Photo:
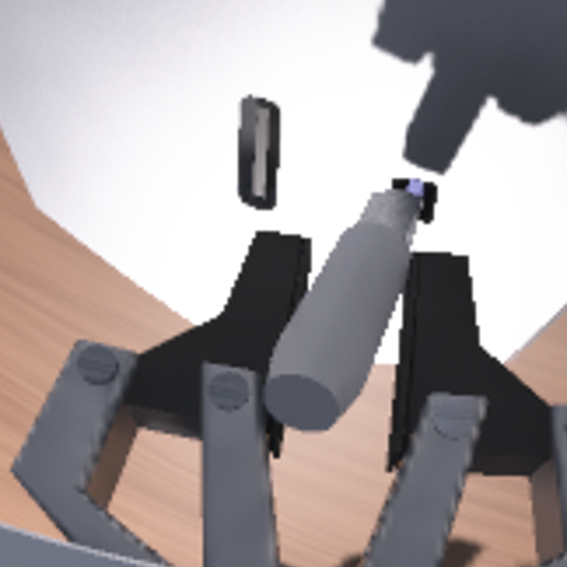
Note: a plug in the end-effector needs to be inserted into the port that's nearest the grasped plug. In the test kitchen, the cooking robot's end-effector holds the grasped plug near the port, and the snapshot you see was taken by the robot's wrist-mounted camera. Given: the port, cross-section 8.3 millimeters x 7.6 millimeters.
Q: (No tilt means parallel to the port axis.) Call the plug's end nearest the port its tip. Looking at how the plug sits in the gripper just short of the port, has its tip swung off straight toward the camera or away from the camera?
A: Its tip has swung 7° away from the camera.
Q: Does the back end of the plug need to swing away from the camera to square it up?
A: Yes
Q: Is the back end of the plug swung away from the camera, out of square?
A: No
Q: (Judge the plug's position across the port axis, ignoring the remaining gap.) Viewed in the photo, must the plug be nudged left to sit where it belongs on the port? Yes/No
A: No
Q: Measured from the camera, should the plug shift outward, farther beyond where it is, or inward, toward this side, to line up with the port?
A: Outward
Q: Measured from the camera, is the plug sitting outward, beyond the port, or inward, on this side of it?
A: Inward
